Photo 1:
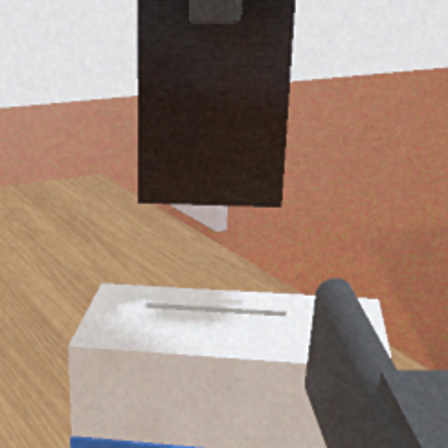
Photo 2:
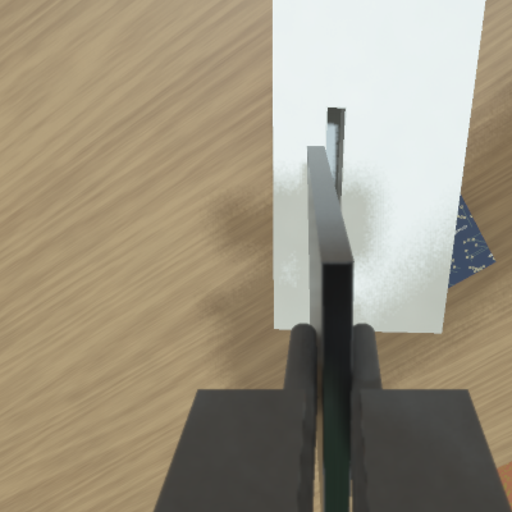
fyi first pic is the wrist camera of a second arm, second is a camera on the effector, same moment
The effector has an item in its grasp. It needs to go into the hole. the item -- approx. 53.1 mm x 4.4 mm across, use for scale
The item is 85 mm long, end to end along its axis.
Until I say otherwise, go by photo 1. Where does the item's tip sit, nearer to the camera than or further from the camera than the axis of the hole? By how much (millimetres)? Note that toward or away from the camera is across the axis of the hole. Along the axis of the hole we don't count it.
5.4 mm further
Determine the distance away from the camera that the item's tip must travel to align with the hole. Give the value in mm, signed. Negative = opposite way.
-5.4
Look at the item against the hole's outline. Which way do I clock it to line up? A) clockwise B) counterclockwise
A
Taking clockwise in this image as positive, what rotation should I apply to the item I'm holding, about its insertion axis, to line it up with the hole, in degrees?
+2°
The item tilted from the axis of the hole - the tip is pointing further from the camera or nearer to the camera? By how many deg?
2° further
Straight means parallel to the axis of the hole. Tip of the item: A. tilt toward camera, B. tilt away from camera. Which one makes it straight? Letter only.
A
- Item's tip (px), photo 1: x=209, y=203
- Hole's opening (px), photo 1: x=214, y=308
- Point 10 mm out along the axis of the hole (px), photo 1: x=215, y=284
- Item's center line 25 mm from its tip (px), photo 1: x=211, y=137
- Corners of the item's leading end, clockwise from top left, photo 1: x=139, y=200, x=281, y=204, x=281, y=208, x=137, y=203
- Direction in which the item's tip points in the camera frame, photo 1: [0.02, 0.90, 0.43]
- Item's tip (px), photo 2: x=316, y=247
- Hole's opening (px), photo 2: x=333, y=196
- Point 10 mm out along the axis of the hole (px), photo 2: x=333, y=204
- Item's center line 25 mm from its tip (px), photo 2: x=320, y=281
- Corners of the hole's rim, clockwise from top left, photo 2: x=327, y=107, x=345, y=108, x=337, y=275, x=321, y=275
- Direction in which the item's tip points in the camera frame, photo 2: [-0.06, -0.46, 0.89]
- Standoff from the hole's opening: 40.2 mm
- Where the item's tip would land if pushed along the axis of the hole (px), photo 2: x=316, y=207
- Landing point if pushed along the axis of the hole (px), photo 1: x=206, y=303
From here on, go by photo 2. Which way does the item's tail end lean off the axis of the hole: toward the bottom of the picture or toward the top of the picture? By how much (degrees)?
0°
